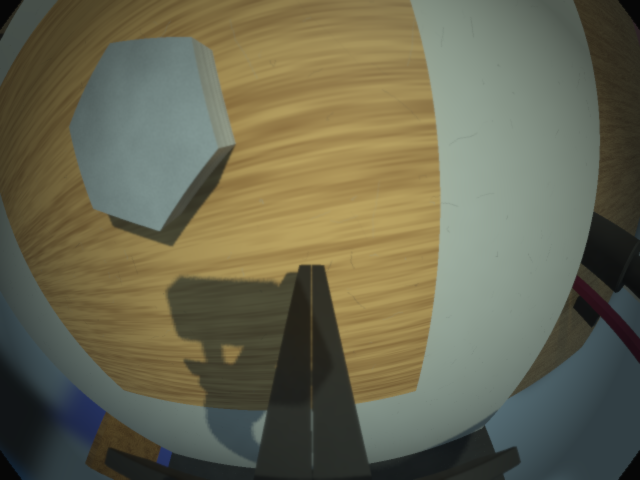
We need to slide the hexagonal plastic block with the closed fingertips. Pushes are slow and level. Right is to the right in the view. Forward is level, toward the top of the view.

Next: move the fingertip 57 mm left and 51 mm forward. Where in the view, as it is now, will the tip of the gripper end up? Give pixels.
[166, 157]

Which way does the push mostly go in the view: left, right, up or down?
left

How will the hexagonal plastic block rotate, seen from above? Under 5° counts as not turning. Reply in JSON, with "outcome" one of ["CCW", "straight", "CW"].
{"outcome": "straight"}

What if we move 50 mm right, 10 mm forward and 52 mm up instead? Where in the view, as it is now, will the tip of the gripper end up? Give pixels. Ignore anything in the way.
[490, 334]
